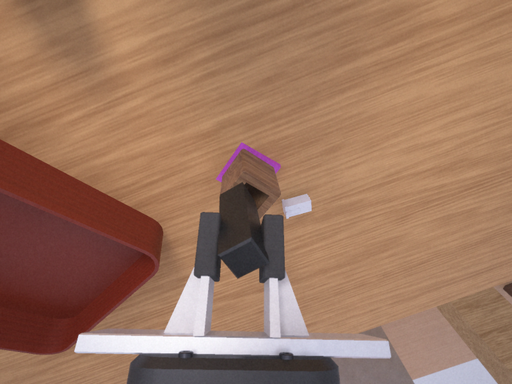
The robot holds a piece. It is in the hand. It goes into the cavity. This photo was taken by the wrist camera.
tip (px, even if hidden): [237, 197]
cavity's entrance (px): [249, 199]
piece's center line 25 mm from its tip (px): [240, 222]
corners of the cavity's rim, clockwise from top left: [246, 182], [269, 195], [253, 214], [230, 202]
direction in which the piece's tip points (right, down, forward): [-0.10, -0.44, 0.89]
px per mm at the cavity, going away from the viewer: 1.5
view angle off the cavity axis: 33°
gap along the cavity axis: 0.0027 m
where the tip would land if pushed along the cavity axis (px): [237, 195]
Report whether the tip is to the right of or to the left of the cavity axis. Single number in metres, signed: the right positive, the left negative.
-0.0068
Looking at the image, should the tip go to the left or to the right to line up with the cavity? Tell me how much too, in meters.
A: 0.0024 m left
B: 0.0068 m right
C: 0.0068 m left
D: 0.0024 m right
B
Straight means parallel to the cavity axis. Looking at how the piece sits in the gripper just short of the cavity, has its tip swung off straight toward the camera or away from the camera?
Its tip has swung 5° away from the camera.
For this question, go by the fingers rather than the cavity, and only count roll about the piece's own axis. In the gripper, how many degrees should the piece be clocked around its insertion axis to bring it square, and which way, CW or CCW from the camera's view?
32° CW
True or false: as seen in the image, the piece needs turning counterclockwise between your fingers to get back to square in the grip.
False
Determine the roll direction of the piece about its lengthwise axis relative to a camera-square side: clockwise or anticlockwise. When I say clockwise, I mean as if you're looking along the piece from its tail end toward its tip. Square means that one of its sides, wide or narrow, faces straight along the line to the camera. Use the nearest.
anticlockwise
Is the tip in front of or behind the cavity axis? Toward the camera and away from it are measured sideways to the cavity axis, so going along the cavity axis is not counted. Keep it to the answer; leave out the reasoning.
in front
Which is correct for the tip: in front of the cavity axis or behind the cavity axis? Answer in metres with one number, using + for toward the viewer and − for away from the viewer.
0.0030
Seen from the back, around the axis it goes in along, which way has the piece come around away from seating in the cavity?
Clockwise
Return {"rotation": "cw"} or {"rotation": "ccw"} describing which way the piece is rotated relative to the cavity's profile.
{"rotation": "cw"}
